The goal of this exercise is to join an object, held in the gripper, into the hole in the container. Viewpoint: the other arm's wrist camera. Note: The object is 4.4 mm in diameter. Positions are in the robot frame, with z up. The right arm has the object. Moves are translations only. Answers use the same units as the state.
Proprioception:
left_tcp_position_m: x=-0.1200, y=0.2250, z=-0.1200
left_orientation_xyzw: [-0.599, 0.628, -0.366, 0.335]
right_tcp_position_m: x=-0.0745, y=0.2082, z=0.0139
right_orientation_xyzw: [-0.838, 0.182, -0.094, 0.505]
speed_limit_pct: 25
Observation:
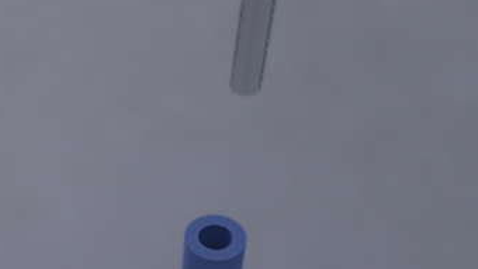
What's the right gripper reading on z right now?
0.0139
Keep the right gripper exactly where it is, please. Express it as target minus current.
x=0.0000, y=0.0000, z=0.0000
